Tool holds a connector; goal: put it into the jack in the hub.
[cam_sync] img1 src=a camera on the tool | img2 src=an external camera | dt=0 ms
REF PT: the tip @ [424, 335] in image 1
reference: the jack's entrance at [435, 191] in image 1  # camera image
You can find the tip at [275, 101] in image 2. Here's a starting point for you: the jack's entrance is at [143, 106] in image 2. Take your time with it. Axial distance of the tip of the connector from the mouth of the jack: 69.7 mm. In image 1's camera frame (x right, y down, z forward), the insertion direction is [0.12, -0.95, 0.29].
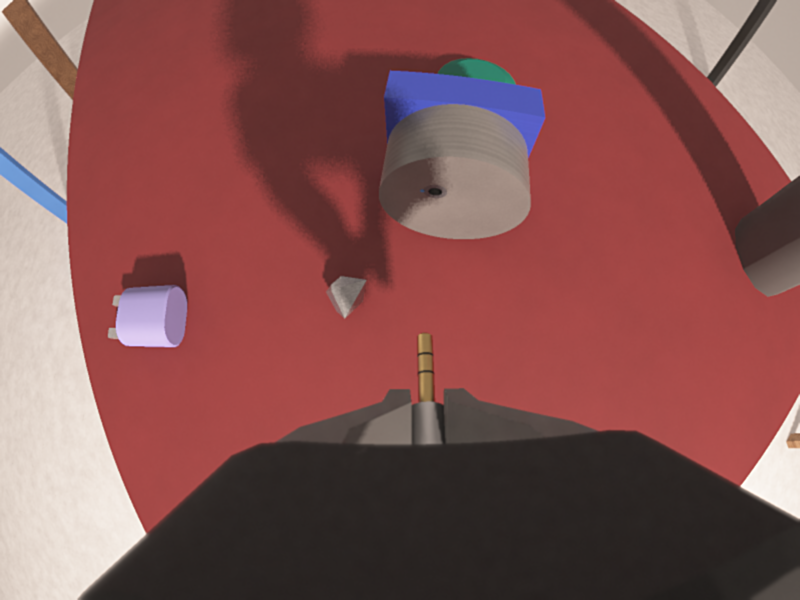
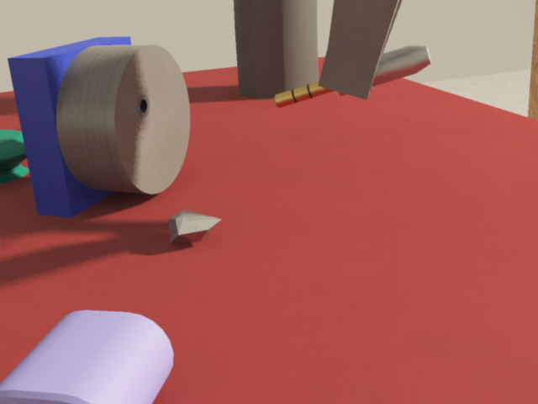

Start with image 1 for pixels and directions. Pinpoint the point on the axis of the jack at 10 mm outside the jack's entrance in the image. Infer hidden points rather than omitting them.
[433, 209]
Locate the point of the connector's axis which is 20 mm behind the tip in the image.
[426, 381]
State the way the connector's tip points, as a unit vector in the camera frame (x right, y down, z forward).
[0.00, -0.84, 0.55]
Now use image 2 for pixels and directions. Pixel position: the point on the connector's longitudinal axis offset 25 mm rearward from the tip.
[327, 86]
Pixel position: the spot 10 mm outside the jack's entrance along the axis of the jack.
[161, 106]
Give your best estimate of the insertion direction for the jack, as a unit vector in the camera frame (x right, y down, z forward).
[-0.94, -0.07, 0.35]
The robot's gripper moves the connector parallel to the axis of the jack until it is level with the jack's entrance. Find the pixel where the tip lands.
[144, 99]
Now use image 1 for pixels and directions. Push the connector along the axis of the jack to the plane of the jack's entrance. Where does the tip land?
[438, 188]
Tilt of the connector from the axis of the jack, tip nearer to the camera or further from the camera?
Further
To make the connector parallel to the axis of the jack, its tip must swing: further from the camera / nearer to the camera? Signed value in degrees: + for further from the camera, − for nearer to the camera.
-16
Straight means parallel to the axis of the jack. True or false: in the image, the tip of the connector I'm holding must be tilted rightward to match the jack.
True
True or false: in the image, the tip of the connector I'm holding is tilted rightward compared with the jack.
False
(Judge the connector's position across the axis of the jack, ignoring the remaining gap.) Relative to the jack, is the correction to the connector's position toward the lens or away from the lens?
Away from the lens
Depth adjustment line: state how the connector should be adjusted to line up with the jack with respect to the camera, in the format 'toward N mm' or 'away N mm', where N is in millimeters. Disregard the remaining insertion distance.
away 2.7 mm
